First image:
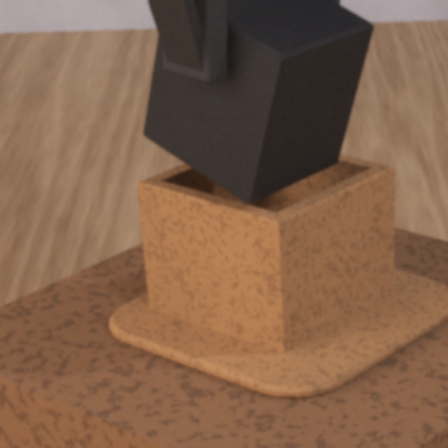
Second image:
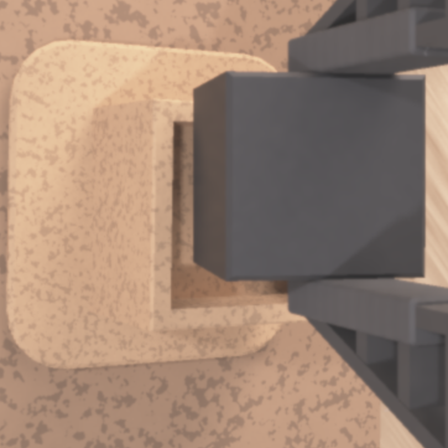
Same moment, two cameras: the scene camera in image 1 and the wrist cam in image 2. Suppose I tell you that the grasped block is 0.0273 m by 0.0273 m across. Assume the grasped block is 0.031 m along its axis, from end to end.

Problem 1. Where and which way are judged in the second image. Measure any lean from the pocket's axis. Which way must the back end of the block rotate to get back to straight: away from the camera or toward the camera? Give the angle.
Away from the camera, 18°
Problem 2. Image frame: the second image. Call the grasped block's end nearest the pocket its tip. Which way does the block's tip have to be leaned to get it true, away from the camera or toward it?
Toward
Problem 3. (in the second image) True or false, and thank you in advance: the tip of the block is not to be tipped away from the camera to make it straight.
True
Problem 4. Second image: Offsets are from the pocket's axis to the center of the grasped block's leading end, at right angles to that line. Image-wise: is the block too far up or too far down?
Too far up
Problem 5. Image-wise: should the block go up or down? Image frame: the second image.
Down
